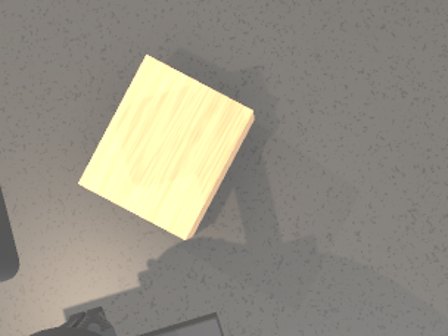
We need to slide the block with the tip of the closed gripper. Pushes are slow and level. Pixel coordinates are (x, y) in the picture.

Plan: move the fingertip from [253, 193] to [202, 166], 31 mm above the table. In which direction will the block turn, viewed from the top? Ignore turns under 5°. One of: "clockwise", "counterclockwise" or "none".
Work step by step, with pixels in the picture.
In the picture, it goes mostly left.
The center of mass is at [170, 150].
The push's line passes through the center of mass.
Pushing left, through the center of mass, slides it with almost no turn.
Answer: none
